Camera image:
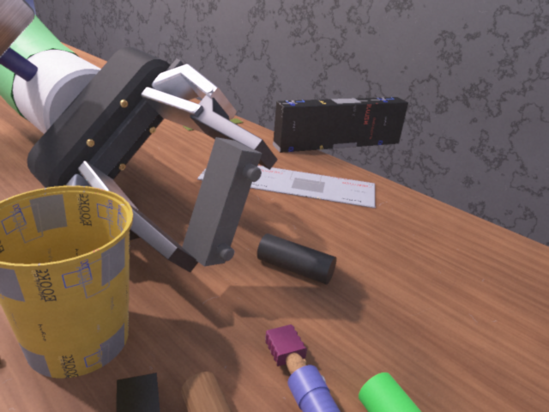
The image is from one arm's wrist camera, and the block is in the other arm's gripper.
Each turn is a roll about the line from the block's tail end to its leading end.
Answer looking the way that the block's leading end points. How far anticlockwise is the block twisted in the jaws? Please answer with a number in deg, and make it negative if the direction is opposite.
-28
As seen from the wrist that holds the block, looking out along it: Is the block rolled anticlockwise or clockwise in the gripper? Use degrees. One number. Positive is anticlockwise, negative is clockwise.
-28
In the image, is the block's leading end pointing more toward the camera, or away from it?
Toward
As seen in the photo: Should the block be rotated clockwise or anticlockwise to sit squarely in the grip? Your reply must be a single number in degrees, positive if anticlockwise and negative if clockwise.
-28
